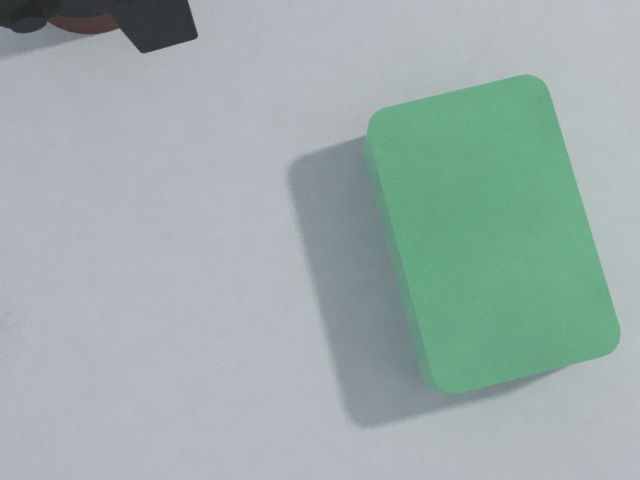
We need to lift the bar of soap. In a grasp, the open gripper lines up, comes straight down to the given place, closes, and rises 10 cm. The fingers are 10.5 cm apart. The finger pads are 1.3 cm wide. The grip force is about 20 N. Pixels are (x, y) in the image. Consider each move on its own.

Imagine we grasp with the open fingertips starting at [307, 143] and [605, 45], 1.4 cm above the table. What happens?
It slips out as the fingers close.

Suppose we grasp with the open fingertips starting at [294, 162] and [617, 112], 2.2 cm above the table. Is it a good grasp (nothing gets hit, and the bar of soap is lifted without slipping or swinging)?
Yes.

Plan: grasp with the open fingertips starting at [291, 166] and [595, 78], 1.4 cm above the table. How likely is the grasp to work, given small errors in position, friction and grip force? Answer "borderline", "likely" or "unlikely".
likely

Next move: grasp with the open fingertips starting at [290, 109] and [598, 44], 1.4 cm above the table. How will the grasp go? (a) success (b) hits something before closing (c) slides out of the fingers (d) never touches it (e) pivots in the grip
d

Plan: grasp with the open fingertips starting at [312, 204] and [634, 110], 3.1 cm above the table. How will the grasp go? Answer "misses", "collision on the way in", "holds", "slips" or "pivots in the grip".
misses

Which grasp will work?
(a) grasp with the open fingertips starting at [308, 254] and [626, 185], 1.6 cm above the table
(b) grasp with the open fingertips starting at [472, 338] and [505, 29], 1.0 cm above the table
(a)
